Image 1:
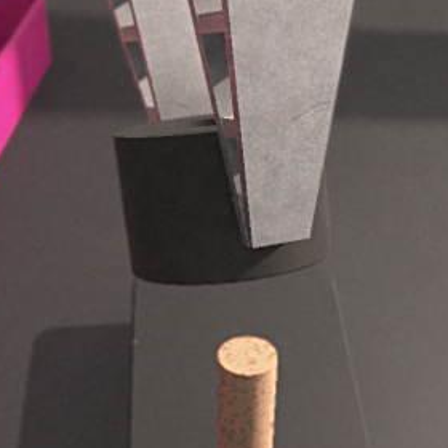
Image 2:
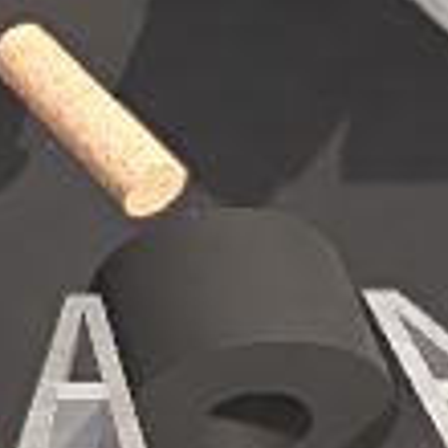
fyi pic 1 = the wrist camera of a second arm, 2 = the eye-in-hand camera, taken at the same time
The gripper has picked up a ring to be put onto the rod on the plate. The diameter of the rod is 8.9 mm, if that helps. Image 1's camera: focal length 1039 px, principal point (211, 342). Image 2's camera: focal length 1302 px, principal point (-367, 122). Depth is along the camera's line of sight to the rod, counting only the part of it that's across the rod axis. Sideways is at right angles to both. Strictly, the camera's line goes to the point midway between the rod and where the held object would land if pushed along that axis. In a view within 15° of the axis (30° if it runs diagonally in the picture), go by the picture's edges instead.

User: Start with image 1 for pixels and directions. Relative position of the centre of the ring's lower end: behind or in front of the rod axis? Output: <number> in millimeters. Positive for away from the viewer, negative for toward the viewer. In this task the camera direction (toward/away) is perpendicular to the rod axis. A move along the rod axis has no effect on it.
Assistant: 3
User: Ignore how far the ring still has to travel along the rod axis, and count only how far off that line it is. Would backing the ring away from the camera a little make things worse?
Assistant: Yes
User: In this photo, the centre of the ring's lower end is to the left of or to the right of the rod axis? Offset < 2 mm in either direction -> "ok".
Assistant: left
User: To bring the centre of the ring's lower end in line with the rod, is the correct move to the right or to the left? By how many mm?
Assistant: 3 mm right
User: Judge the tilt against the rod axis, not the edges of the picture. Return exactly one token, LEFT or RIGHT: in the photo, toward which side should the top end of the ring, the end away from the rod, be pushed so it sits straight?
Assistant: RIGHT
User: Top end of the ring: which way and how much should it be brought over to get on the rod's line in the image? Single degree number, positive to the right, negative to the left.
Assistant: 7.6°
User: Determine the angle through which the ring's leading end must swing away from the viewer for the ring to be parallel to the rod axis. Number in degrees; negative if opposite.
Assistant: 22.7
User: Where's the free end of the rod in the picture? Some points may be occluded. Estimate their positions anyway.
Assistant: (247, 355)
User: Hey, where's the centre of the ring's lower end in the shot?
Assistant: (231, 259)
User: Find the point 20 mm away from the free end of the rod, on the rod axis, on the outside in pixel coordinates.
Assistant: (251, 246)
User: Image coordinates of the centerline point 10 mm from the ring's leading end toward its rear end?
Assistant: (223, 190)
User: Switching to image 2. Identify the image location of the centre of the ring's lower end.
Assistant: (210, 290)
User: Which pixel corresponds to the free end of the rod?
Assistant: (155, 189)
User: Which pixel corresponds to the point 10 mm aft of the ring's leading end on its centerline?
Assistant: (231, 356)
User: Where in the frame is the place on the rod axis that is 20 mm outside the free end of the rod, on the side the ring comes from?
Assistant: (260, 296)
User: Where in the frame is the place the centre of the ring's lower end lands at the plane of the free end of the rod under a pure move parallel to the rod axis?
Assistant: (130, 207)
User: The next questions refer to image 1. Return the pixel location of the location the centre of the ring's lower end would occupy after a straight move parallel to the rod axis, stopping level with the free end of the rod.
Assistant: (229, 344)
